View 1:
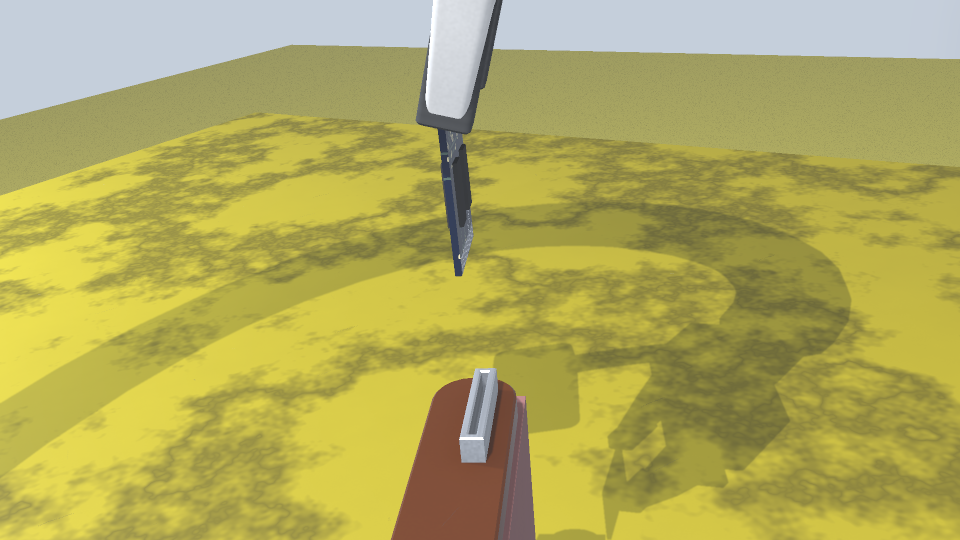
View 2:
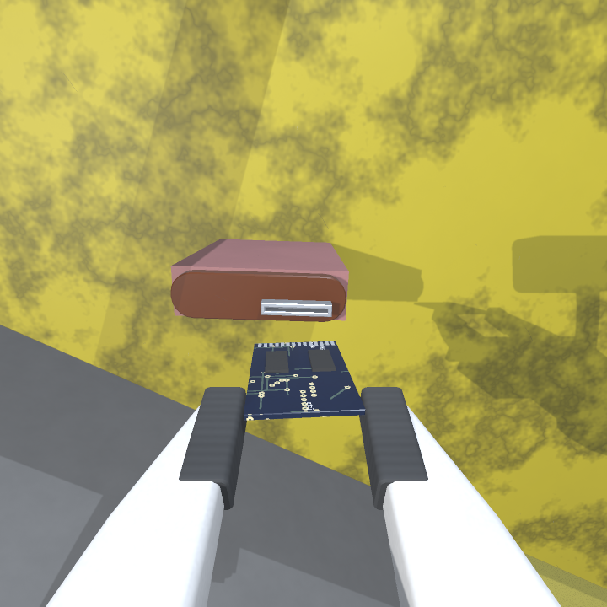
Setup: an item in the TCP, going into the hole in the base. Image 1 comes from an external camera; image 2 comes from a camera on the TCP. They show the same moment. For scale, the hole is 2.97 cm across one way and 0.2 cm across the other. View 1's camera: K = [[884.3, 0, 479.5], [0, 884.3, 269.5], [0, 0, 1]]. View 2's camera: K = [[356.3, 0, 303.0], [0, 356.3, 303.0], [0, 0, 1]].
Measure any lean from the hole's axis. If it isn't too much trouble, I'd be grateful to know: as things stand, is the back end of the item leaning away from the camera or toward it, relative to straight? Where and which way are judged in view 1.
Away

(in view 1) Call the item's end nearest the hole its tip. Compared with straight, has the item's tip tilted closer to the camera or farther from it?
Closer to the camera.

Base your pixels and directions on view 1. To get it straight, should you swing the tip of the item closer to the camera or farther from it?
farther

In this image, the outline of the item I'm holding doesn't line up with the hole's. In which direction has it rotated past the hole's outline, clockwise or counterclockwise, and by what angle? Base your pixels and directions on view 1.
Counterclockwise, 2.1°.

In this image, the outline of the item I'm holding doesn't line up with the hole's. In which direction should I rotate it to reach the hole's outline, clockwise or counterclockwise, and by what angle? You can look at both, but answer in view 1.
Clockwise, 2.1°.

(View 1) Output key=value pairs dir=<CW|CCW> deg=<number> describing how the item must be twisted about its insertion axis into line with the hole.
dir=CW deg=2.1
